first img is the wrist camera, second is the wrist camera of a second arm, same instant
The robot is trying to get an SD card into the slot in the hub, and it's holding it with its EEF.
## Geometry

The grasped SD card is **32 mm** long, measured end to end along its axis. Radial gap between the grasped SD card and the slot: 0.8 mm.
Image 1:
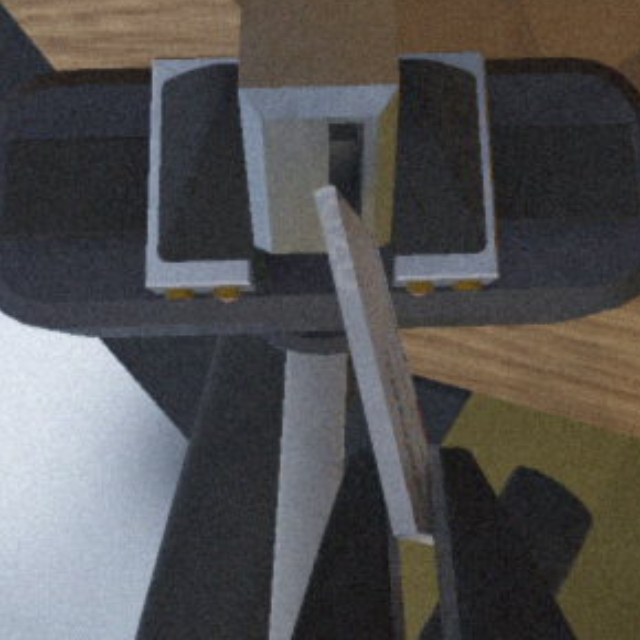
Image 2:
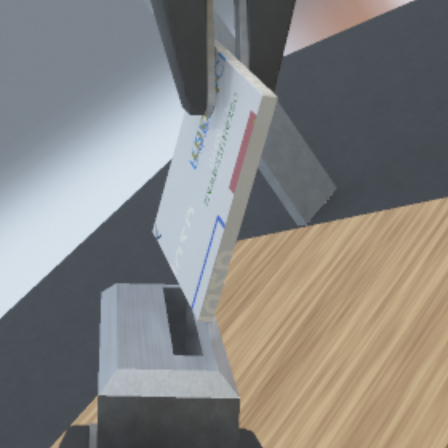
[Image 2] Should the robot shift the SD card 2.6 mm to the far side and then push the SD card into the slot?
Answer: Not yet. That move goes the wrong way. Tilt the SD card's back end 13 degrees left and 9 degrees to the far side, pivoting on its leading end. Roll it 13 degrees clockwise, as seen from its back end. Move the SD card 2.6 mm to the near side. Then push it straight in.
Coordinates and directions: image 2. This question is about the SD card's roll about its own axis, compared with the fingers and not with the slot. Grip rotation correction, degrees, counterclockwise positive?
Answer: -12°
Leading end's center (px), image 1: (346,215)
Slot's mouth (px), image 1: (345,182)
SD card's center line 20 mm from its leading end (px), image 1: (393,408)
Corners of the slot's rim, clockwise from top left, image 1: (328,123), (364,122), (361,234), (329,235)
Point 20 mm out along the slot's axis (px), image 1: (351,360)
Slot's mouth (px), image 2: (181,318)
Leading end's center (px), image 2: (179,274)
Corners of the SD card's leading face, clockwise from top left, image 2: (152,232), (165,234), (212,323), (197,322)
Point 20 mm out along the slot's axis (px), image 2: (184,176)
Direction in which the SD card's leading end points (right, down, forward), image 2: [-0.23, 0.95, 0.22]
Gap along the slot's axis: 5.4 mm
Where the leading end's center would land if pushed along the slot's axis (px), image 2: (178,311)
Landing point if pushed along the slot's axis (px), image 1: (345,170)
